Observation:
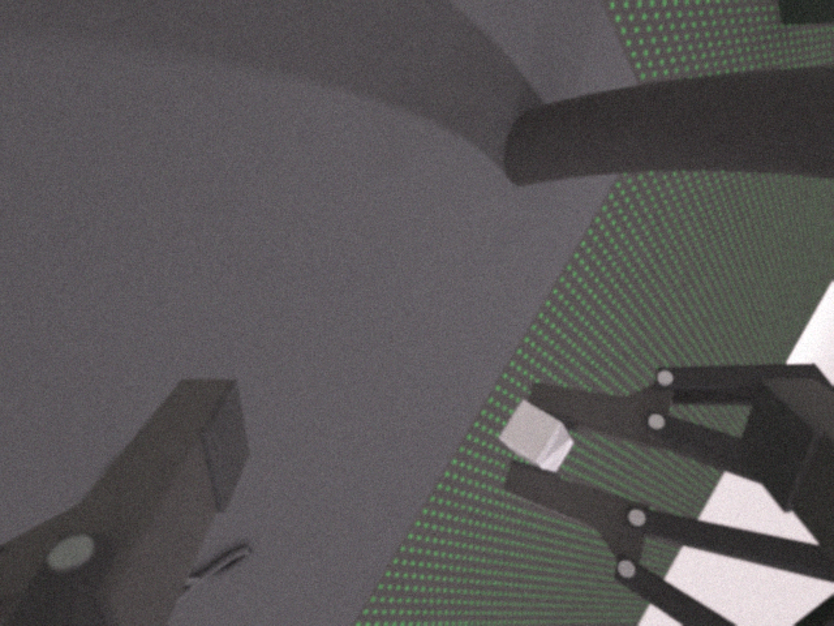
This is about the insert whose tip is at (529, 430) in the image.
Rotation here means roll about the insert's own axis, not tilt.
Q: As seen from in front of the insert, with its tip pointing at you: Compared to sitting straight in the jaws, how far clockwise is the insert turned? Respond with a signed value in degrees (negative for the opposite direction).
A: 17
